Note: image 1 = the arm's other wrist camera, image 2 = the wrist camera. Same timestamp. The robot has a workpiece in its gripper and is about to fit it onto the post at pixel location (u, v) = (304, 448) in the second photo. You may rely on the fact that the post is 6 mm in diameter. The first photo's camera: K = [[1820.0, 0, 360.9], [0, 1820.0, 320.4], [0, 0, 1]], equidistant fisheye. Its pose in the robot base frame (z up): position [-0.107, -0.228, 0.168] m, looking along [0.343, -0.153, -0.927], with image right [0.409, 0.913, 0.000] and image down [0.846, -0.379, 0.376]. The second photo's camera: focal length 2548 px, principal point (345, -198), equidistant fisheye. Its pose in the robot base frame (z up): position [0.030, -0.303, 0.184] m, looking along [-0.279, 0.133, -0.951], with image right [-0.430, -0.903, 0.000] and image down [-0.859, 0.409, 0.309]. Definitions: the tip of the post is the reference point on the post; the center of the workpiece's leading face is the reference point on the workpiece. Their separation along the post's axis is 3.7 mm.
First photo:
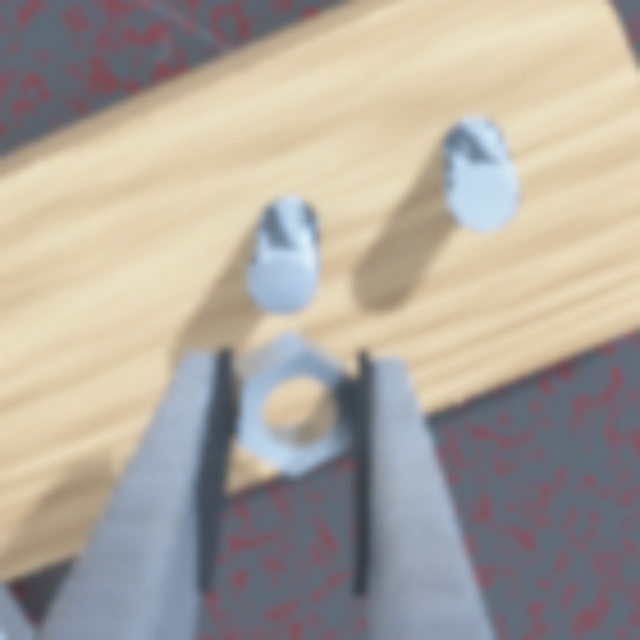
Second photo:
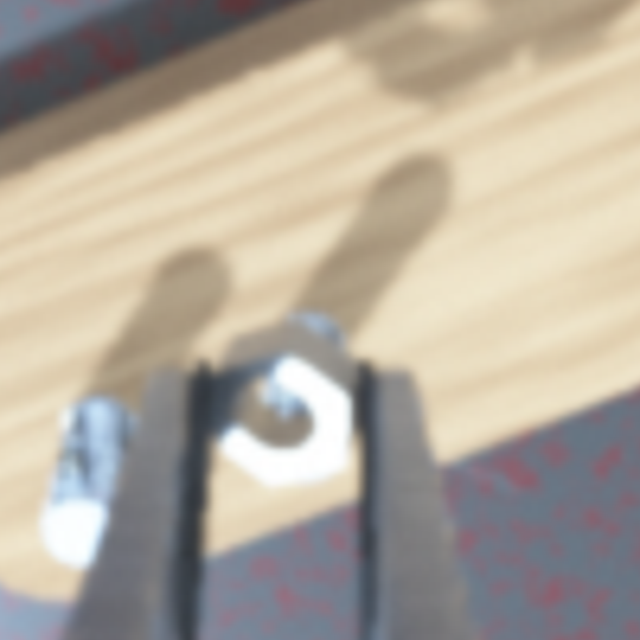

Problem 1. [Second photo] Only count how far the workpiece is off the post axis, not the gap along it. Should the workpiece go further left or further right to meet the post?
right
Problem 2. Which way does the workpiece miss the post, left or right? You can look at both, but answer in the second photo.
left
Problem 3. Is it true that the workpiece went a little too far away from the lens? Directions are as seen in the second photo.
No
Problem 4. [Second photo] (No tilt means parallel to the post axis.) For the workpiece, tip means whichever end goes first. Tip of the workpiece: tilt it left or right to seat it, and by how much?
Left by 15°
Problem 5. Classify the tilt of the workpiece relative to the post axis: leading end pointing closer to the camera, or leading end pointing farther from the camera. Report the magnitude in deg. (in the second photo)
closer, 3°
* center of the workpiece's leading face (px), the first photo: (285, 391)
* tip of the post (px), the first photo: (282, 285)
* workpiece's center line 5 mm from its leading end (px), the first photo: (298, 413)
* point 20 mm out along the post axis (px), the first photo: (271, 381)
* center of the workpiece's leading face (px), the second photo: (297, 379)
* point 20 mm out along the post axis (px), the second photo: (300, 607)
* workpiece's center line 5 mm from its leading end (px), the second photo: (277, 417)
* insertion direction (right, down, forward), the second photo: [0.00, -0.31, 0.95]
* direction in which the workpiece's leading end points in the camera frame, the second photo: [0.26, -0.34, 0.90]
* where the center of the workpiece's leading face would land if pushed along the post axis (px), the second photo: (298, 353)
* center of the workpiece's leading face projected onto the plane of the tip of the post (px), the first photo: (286, 373)
